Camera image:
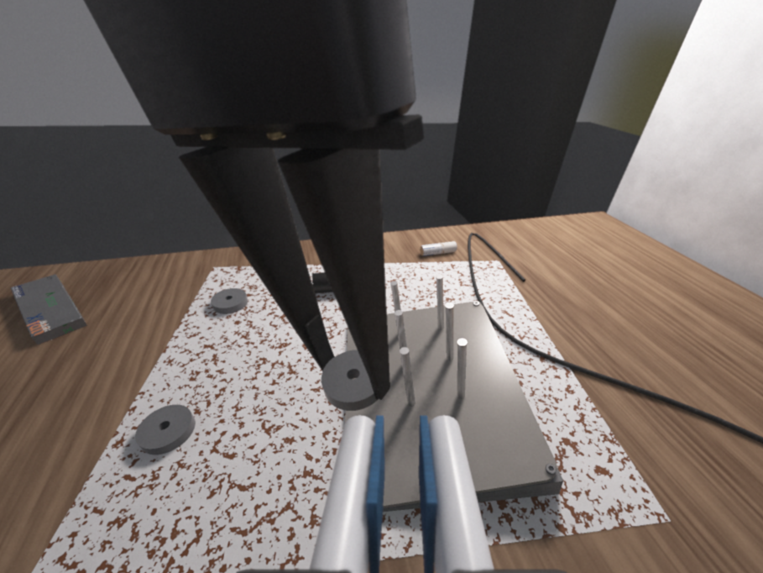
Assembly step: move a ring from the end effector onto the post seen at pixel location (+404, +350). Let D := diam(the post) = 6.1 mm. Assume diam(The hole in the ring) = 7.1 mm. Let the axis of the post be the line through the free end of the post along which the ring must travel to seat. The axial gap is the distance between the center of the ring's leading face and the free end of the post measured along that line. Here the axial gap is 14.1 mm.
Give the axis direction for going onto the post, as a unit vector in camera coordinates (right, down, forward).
[0.10, 0.77, 0.63]
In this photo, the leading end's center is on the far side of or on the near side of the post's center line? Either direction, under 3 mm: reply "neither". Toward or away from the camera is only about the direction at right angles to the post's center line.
near side
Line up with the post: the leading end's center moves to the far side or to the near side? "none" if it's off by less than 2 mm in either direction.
far side
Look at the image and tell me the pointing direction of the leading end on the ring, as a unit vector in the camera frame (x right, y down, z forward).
[0.04, 0.76, 0.65]
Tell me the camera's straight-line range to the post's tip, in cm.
22.0 cm
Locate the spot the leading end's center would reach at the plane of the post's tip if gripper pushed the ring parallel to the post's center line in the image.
(359, 398)
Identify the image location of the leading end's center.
(355, 383)
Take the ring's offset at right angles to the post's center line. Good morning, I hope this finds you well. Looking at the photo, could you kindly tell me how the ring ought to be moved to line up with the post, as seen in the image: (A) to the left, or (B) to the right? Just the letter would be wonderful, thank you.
B
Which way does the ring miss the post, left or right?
left
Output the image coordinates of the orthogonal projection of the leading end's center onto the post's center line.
(402, 335)
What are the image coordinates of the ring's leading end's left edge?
(324, 389)
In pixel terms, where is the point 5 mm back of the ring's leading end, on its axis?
(354, 377)
